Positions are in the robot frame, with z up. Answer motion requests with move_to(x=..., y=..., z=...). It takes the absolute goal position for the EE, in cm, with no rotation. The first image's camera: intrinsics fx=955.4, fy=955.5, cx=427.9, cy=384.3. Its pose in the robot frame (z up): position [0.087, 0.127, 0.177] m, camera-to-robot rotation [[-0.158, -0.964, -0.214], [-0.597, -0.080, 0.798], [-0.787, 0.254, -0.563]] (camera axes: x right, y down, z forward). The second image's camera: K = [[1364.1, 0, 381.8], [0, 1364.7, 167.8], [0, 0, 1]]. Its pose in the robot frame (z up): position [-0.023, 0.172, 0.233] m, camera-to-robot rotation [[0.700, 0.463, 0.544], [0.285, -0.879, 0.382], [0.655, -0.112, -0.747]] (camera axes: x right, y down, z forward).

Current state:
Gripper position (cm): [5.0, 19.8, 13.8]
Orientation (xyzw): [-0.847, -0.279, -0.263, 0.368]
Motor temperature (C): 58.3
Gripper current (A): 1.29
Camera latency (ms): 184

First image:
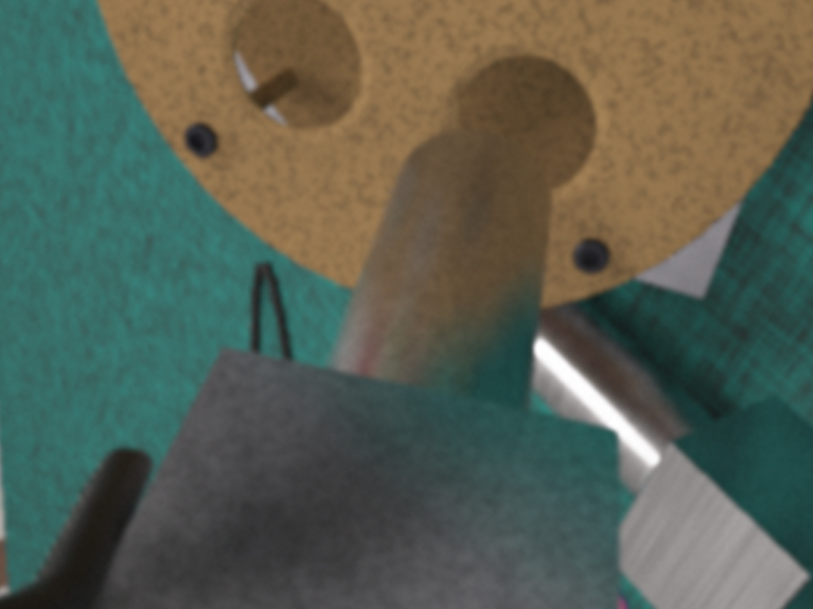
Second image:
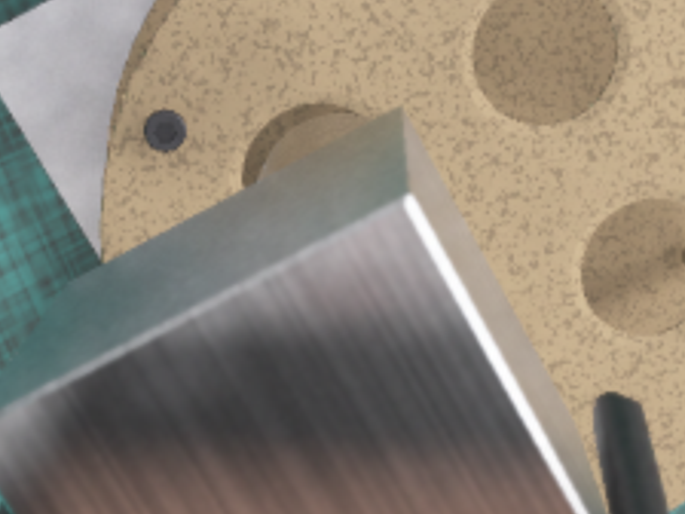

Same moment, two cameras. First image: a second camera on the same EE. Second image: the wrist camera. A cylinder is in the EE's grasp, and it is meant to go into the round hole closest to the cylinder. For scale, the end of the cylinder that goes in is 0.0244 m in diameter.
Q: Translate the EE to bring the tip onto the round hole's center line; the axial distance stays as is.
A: move_to(x=5.2, y=19.5, z=13.7)

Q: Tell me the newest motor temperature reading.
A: 58.3 C
